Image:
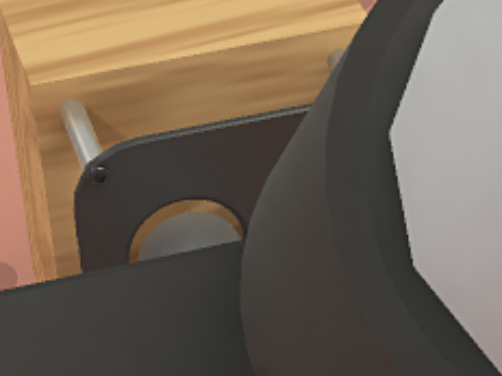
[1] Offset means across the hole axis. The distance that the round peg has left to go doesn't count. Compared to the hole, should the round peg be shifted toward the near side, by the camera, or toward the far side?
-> Toward the near side, 1 mm.
